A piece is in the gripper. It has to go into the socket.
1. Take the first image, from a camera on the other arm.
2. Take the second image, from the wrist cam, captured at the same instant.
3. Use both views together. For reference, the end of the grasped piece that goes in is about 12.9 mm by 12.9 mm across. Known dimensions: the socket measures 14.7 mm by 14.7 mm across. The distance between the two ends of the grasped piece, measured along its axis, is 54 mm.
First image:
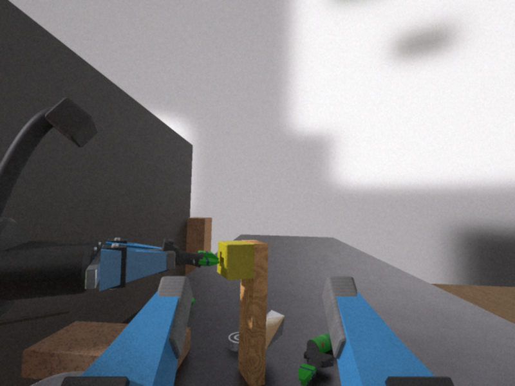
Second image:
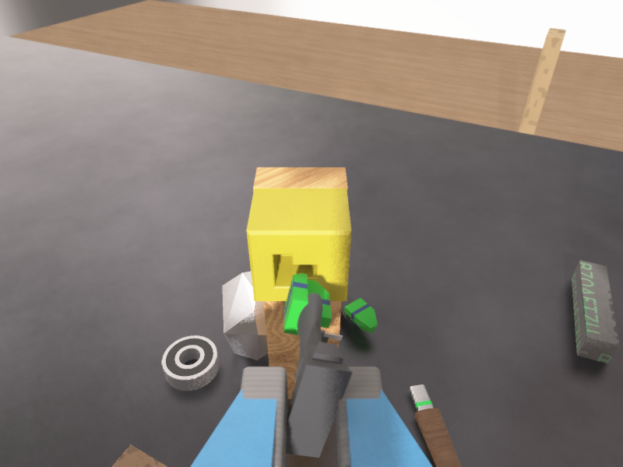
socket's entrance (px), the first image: x=221, y=260
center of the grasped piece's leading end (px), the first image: x=218, y=261
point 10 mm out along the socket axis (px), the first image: x=211, y=260
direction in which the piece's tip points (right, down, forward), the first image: [0.89, 0.19, 0.42]
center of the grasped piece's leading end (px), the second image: x=307, y=281
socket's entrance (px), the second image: x=295, y=271
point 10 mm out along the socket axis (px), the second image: x=294, y=292
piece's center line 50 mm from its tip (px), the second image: x=312, y=400
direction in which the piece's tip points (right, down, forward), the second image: [-0.03, -0.49, 0.87]
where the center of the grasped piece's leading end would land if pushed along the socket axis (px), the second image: x=307, y=272
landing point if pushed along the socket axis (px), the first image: x=222, y=261
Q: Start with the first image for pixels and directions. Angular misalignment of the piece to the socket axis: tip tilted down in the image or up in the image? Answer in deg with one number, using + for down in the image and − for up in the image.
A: +8
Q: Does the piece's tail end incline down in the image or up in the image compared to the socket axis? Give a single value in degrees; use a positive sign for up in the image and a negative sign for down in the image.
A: +8
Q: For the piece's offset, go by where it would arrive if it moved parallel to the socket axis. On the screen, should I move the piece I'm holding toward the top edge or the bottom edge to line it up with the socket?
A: top
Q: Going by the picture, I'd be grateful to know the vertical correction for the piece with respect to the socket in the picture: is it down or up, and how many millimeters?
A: Up, 1.3 mm
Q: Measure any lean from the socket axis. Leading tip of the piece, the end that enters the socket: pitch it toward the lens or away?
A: Toward the lens
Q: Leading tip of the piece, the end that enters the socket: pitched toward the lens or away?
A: Away
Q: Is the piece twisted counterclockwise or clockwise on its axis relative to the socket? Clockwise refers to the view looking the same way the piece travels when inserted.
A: clockwise
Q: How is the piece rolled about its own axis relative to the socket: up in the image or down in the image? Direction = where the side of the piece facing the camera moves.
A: down
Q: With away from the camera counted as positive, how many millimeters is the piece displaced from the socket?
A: -4.1 mm
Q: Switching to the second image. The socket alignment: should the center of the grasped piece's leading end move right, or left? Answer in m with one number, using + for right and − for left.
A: -0.0043
